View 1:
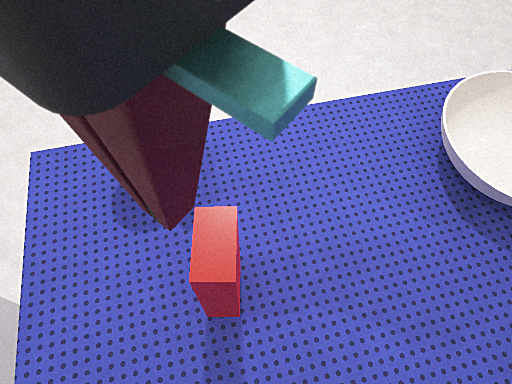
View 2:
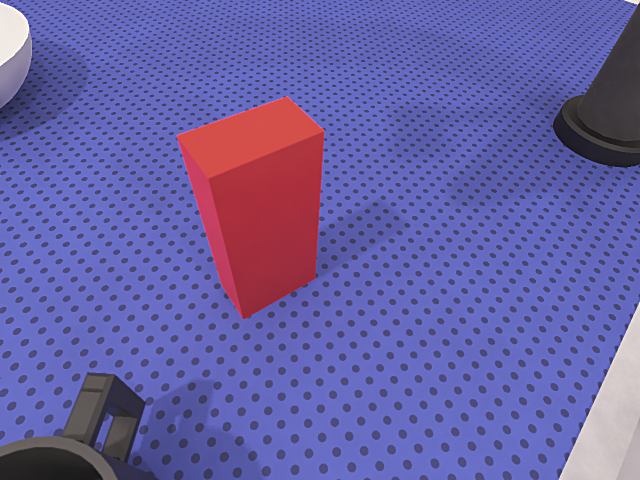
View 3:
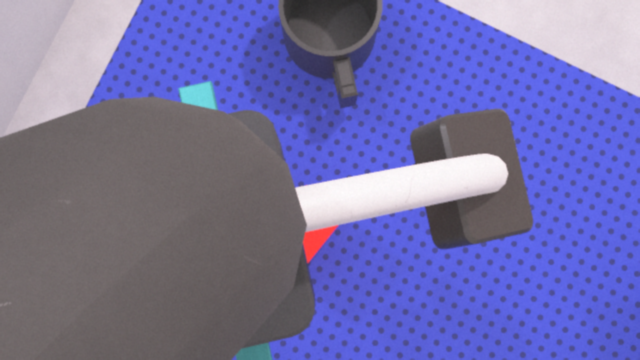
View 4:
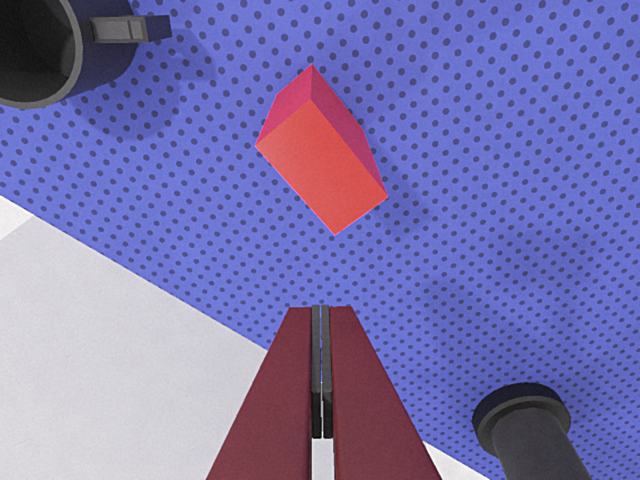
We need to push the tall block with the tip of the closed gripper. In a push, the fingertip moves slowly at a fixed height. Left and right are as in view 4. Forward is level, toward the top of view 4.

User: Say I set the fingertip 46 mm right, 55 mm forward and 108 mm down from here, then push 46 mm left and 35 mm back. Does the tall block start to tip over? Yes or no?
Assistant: Yes
